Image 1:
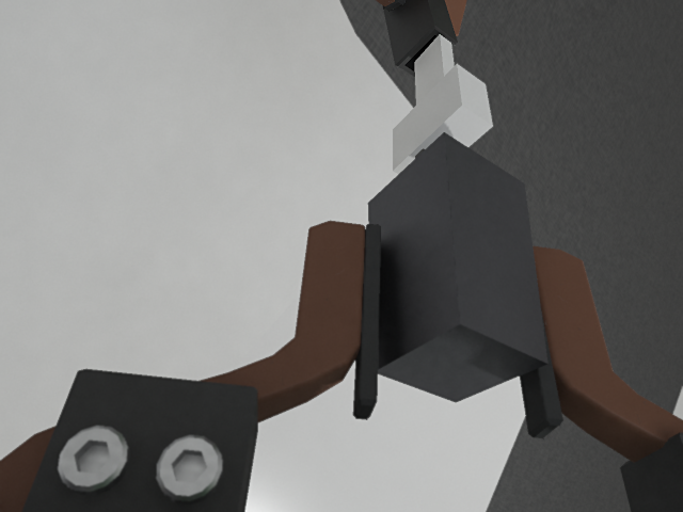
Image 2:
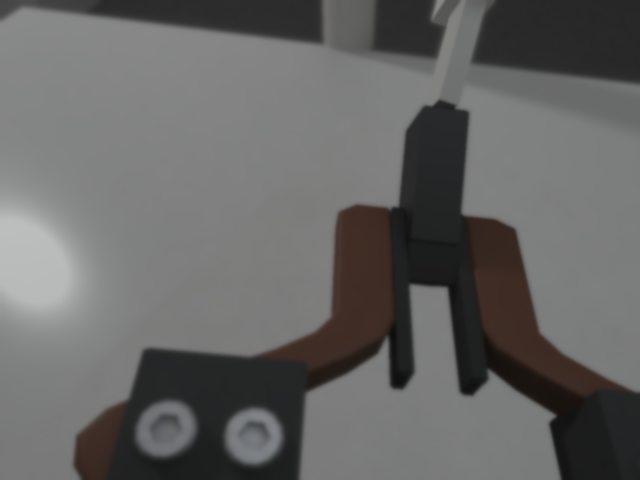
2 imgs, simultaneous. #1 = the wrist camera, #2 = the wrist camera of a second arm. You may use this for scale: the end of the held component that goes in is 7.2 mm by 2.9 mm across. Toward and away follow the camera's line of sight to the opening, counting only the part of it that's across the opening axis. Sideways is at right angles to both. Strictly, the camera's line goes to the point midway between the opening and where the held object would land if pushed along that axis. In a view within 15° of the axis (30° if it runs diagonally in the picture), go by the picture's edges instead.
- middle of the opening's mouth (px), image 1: (426, 55)
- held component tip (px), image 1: (432, 51)
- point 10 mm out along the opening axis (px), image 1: (435, 90)
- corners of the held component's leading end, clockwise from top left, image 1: (439, 33), (451, 41), (425, 69), (414, 61)
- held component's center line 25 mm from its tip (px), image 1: (439, 137)
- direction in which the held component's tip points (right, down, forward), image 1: [0.06, -0.79, 0.61]
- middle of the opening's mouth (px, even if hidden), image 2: (435, 119)
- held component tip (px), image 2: (439, 110)
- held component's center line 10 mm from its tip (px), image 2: (457, 46)
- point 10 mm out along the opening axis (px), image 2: (441, 53)
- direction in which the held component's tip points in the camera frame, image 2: [-0.28, 0.96, -0.10]
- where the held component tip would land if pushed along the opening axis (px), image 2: (439, 115)
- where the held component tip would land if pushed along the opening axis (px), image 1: (431, 49)
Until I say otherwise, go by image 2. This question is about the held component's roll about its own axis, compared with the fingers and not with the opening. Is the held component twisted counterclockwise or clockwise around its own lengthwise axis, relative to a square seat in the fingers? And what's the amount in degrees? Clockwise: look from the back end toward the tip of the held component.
27 degrees clockwise
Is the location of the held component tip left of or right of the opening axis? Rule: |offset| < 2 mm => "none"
none
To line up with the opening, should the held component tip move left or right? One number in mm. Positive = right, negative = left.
0
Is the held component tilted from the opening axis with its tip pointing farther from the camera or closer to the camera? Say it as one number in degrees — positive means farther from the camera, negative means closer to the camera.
-3
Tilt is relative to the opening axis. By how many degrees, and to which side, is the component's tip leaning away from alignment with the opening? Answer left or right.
10 degrees, left
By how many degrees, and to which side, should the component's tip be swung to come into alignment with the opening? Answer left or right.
10 degrees, right
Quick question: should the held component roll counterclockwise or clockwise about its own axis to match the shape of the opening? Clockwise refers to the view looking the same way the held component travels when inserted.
clockwise
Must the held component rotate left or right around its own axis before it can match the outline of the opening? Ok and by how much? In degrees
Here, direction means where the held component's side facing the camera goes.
4 degrees left
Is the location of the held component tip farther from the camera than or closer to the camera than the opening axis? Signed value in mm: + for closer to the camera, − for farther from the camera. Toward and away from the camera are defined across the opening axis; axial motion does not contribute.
1
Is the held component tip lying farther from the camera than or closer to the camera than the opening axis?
closer
